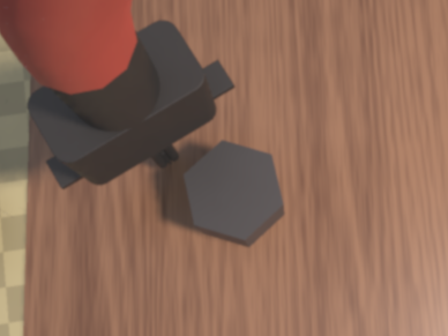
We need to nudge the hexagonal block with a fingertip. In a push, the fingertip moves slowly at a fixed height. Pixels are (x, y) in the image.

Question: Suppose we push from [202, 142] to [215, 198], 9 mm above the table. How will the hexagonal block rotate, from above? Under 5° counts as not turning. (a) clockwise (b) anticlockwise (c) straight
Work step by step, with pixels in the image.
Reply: In the image, it goes mostly down.
The center of mass is at [236, 195].
The push's line passes left of the center of mass.
Pushing down, left of the center of mass, turns it counterclockwise.
Answer: b
